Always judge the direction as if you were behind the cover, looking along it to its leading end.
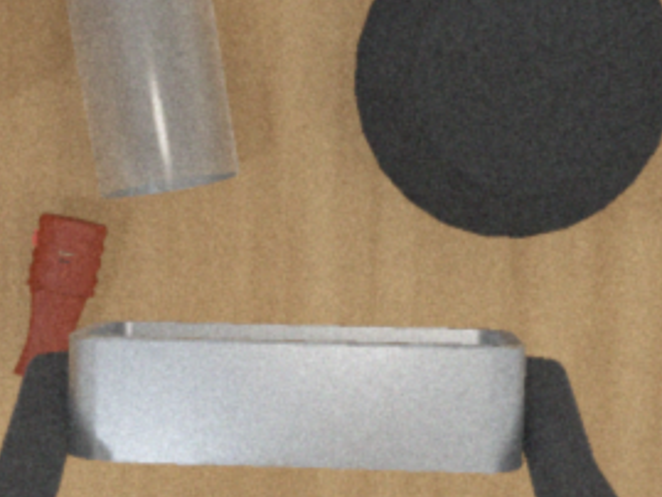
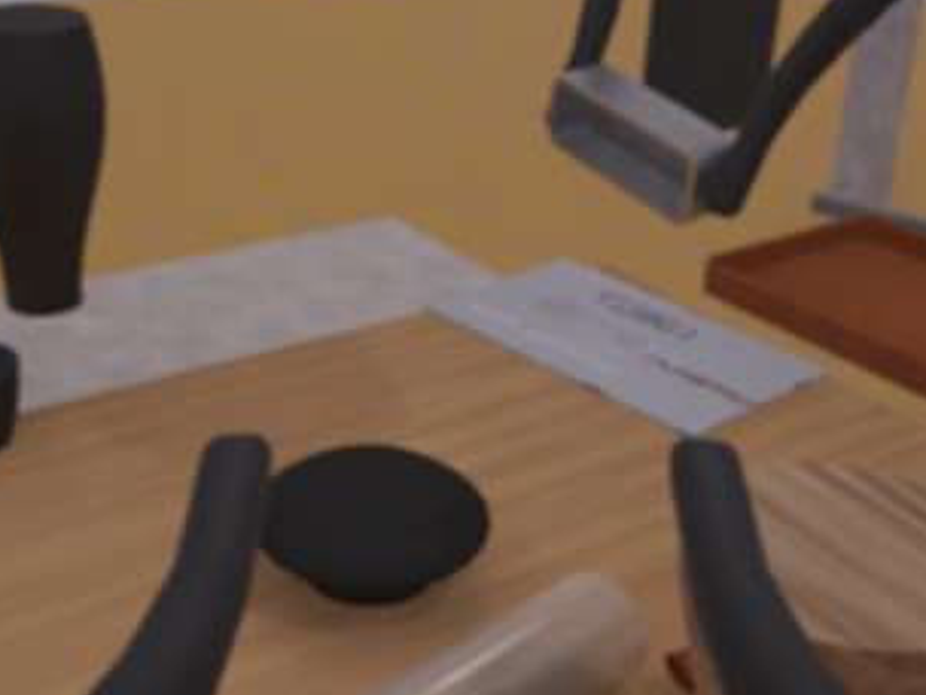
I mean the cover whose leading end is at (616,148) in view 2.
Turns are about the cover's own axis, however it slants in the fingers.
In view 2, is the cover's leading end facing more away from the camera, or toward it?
toward

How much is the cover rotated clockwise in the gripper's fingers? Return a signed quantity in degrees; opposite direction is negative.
-4.7
